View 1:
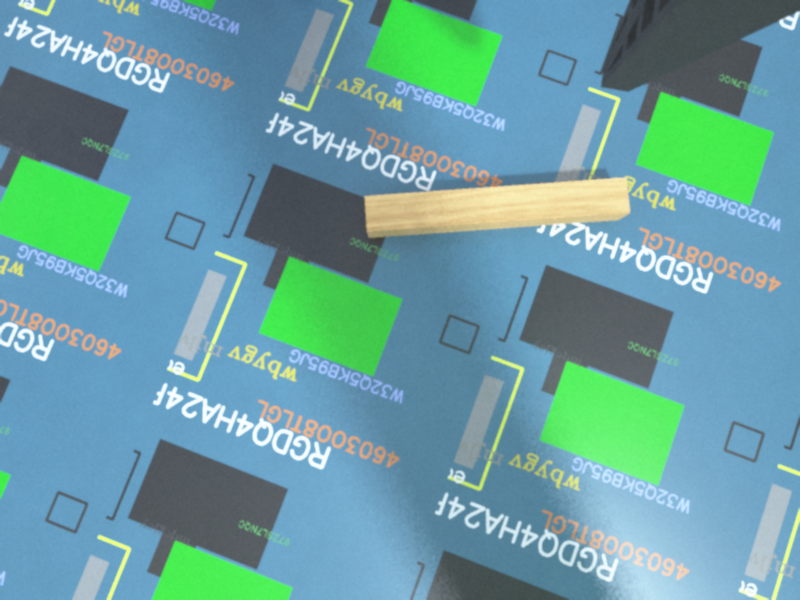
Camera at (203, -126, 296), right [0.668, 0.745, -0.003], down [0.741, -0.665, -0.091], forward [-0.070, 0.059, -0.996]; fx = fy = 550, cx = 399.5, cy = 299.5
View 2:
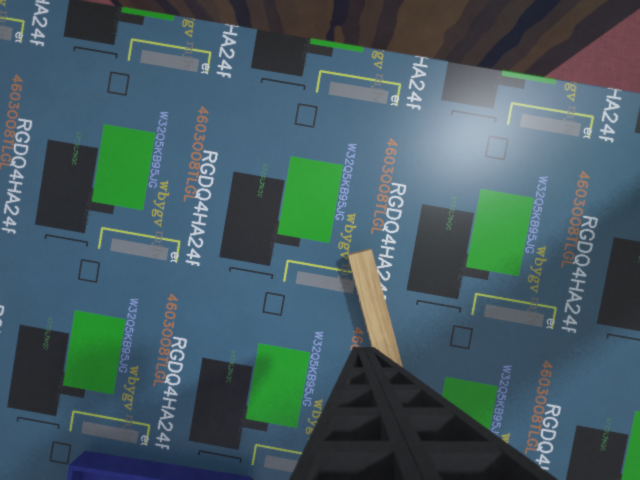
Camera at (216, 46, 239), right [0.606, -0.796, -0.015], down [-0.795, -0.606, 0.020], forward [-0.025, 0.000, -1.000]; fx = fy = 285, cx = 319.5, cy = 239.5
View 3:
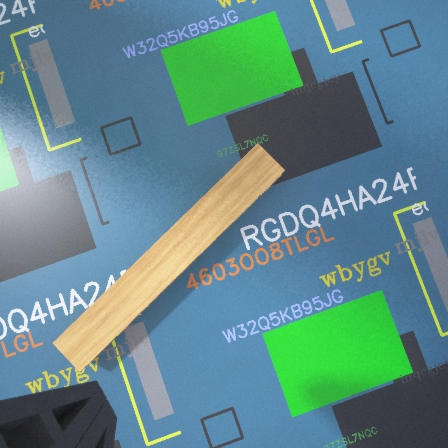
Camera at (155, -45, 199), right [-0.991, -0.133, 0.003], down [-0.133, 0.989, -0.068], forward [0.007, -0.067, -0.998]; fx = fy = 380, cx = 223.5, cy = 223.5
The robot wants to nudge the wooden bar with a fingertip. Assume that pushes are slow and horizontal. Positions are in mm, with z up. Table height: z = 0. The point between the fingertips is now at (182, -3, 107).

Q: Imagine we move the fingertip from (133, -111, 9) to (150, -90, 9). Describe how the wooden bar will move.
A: It slides along with almost no turn.
